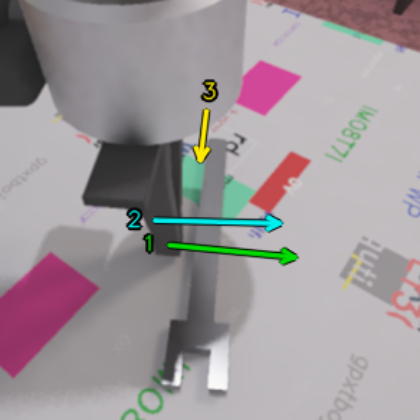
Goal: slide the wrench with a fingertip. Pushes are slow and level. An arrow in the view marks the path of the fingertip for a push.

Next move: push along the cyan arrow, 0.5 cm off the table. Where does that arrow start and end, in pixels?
From [154, 220] to [279, 223]

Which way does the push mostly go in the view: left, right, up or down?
right

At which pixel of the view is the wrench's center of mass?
[206, 252]

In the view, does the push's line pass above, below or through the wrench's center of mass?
Above it

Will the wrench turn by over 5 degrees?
Yes.
